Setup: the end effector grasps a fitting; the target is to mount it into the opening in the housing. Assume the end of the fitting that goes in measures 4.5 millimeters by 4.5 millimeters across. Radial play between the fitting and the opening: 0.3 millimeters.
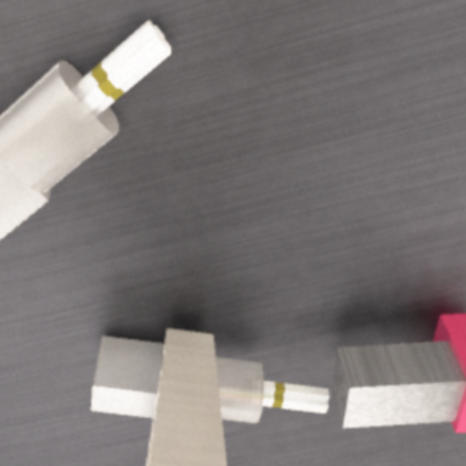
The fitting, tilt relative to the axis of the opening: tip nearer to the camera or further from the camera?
Further
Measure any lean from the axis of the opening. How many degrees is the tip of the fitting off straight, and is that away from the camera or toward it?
5.1°, away from the camera
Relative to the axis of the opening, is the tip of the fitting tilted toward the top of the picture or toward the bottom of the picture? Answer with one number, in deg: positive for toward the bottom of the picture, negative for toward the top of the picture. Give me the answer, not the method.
10.4
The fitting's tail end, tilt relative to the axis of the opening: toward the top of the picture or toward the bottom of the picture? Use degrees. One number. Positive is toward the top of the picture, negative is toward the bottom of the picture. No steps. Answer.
10.4
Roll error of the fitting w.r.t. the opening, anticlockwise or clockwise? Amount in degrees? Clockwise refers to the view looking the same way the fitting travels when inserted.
Can't tell exactly from this view: probably between 5.0° clockwise and 23.0° anticlockwise. I'd look again from closer, or from another side.
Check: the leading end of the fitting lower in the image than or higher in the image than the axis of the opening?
Lower
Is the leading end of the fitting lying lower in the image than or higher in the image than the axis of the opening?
Lower
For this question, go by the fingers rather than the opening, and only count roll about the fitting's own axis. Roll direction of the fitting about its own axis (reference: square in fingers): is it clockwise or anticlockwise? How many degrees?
Hard to tell from this view: somewhere between 7.0° clockwise and 21.0° anticlockwise. A closer look or another angle would help.
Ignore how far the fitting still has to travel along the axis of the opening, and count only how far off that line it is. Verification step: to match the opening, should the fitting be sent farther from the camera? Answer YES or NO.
NO
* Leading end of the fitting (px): [325, 400]
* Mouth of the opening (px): [340, 387]
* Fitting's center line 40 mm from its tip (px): [112, 374]
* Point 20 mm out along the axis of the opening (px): [231, 394]
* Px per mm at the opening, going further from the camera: 1.2
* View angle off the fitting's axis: 73.9°
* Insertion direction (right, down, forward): [1.00, -0.06, 0.00]
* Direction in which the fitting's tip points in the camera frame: [0.99, 0.13, 0.07]
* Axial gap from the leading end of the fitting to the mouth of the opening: 2.4 mm
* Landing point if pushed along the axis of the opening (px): [338, 400]
